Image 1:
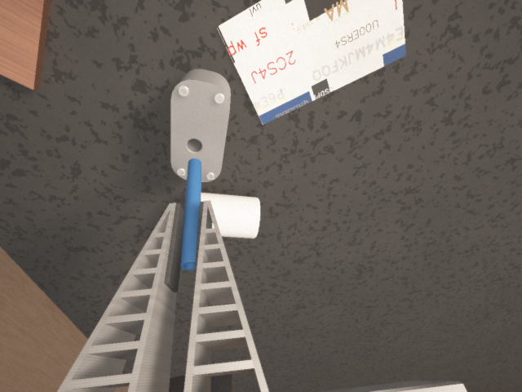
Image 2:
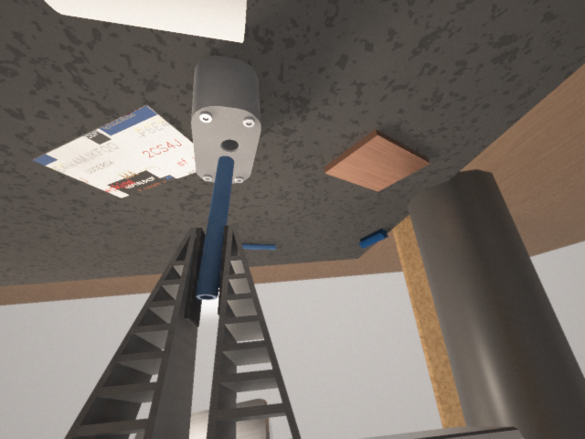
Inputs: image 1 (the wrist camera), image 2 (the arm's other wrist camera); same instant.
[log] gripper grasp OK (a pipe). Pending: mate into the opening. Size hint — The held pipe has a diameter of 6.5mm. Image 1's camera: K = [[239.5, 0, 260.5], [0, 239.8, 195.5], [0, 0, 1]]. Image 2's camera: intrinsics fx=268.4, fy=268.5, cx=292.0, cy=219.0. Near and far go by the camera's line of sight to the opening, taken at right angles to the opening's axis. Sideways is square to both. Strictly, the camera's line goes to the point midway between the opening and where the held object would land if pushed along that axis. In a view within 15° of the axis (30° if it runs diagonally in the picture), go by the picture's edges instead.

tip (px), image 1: [194, 163]
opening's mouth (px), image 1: [194, 146]
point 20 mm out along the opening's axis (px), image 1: [188, 165]
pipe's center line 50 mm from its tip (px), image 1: [190, 252]
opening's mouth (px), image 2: [230, 146]
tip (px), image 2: [226, 161]
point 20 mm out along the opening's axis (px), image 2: [230, 185]
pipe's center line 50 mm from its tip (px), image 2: [209, 280]
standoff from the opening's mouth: 11.0 mm
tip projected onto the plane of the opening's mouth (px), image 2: [226, 139]
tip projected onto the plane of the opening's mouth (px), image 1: [197, 153]
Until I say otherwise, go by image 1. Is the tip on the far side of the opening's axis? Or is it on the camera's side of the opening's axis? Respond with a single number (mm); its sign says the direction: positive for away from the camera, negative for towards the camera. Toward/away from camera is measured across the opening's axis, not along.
3.5
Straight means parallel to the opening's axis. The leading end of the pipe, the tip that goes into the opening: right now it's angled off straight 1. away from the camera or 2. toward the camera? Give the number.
2
